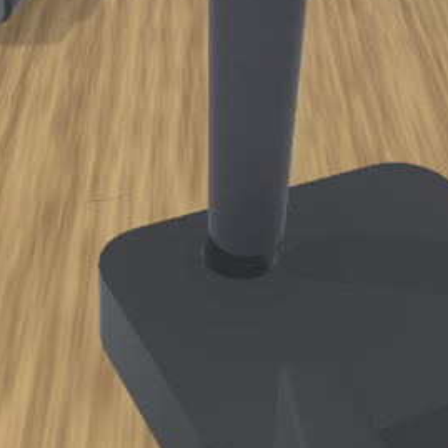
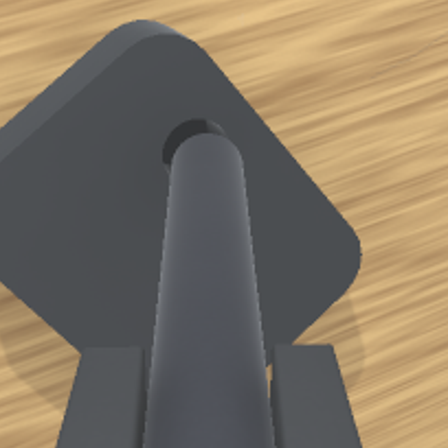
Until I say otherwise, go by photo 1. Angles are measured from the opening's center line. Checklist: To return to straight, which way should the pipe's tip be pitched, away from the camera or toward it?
The tip should be pitched 18° toward the camera.

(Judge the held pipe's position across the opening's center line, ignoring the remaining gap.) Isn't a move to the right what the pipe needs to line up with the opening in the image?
No

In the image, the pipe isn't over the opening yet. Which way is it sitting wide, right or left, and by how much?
Right, 0.9 mm
